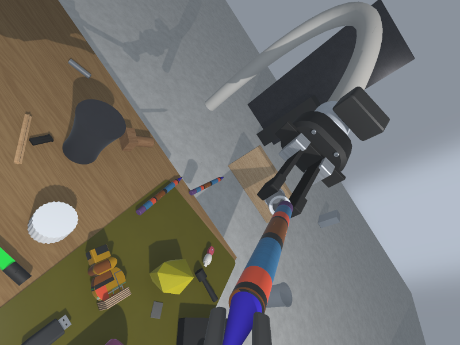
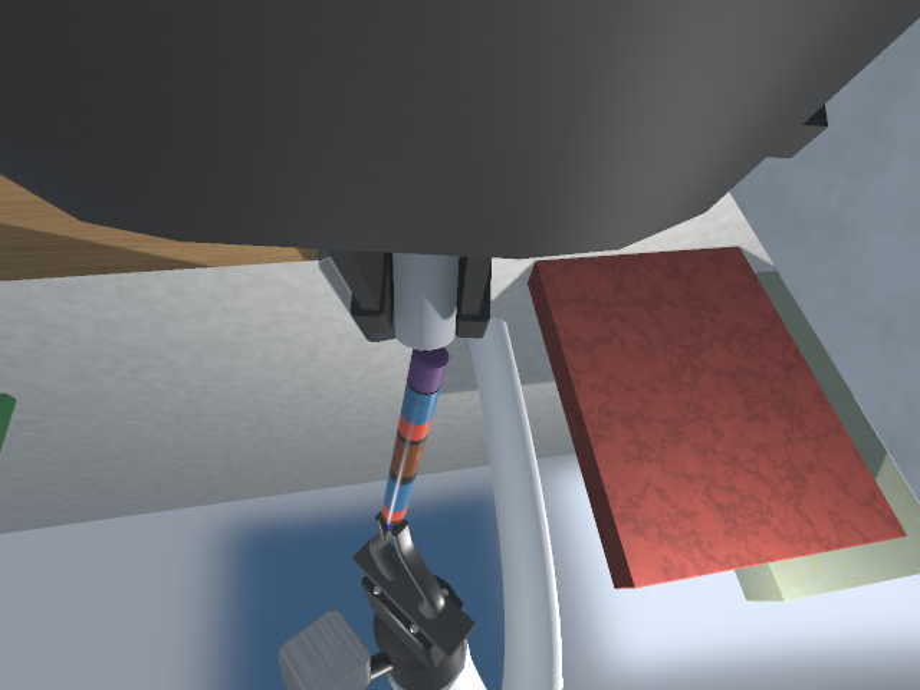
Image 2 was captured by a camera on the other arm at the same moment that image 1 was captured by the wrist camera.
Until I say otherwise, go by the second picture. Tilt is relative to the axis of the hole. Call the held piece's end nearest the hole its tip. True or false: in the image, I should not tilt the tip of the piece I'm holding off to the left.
False
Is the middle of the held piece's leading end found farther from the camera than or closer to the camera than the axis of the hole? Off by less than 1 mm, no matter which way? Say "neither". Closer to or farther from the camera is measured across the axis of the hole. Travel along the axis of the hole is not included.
Closer
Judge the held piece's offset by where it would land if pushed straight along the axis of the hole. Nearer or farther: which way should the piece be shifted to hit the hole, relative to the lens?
Farther
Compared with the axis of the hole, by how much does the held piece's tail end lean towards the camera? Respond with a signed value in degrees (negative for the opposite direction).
-13
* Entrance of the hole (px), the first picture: (280, 206)
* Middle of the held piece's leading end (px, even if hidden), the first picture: (285, 207)
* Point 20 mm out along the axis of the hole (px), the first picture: (283, 213)
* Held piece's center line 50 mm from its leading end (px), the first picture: (276, 229)
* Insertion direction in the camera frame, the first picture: [0.09, -0.09, 0.99]
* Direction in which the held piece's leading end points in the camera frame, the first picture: [0.34, -0.12, 0.93]
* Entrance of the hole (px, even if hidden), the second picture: (425, 334)
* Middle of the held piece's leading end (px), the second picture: (431, 352)
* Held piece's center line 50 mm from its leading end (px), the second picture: (411, 438)
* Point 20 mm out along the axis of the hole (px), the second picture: (424, 384)
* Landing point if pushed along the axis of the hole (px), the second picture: (431, 339)
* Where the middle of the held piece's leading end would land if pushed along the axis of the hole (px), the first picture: (284, 206)
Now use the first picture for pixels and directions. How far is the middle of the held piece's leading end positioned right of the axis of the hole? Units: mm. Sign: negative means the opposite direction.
3.6
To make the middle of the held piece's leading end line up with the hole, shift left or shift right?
Left
